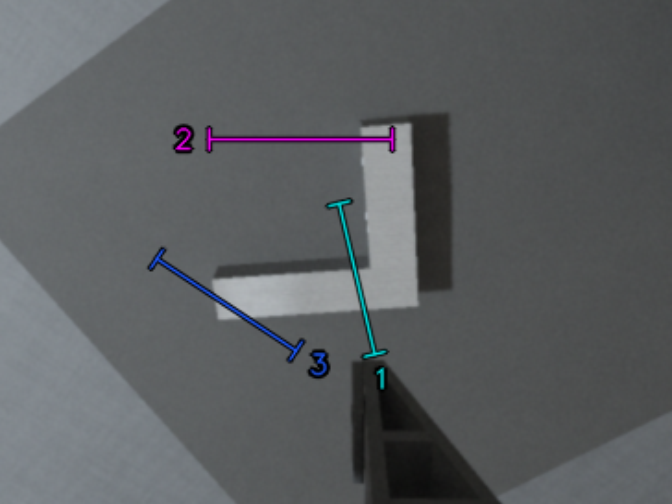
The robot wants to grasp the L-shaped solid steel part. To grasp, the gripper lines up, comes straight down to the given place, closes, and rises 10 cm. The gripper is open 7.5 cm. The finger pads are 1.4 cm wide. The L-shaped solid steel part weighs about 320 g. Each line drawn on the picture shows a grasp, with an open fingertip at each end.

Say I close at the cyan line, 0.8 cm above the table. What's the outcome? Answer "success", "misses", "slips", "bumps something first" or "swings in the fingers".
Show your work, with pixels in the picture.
Open fingertips: (339, 203) and (374, 354)
Way in: clear.
The fingers overlap it by 0.7 cm from their tips.
Width at the pads: 2.0 cm
Once gripped, the pads press on it about 5° from head-on.
Weight: about 320 g
Center of mass: (345, 249), 1.7 cm horizontally from the middle of where it's gripped
The pads can hold that.
Answer: success
